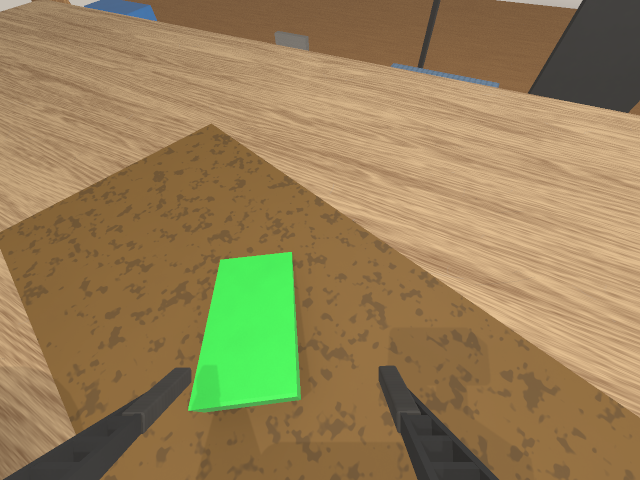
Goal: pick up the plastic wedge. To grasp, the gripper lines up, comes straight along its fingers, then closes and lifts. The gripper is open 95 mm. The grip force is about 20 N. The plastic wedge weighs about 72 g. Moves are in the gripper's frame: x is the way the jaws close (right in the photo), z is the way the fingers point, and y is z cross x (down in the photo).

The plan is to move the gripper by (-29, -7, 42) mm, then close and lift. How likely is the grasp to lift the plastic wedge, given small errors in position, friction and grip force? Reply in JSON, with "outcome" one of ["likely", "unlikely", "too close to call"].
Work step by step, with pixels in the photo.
Open fingertips: (180, 333) and (322, 331)
Their height above the table: 9 mm
Way in: clear.
The fingers overlap it by 13 mm from their tips.
Width at the pads: 58 mm
Once gripped, the pads press on it about 5° from head-on.
Weight: about 72 g
Center of mass: (252, 336)
The pads can hold that.
Answer: {"outcome": "likely"}

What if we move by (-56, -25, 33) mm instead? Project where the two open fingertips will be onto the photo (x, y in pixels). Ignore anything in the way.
(129, 311) and (278, 308)

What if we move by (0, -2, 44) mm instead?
(224, 338) and (365, 336)

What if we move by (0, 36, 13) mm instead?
(205, 427) and (374, 426)

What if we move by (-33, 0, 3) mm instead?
(132, 373) and (313, 371)

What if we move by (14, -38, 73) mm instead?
(254, 279) and (377, 277)

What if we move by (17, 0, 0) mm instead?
(225, 374) and (413, 373)

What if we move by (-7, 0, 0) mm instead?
(178, 375) and (364, 373)
